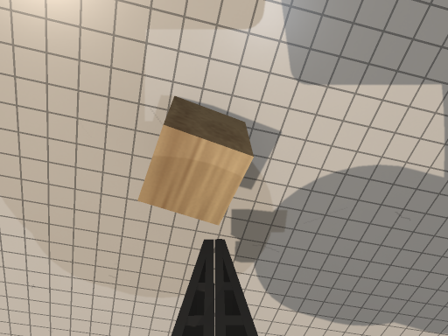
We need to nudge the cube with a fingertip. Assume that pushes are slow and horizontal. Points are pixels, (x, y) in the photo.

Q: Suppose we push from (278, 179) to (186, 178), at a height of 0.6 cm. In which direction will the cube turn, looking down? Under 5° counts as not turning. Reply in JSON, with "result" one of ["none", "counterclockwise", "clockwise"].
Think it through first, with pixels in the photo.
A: In the photo, it goes mostly left.
The center of mass is at (195, 158). Projected to the push's height, it's at (196, 148).
The push's line passes below the center of mass.
Pushing left, below the center of mass, turns it clockwise.
Answer: {"result": "clockwise"}
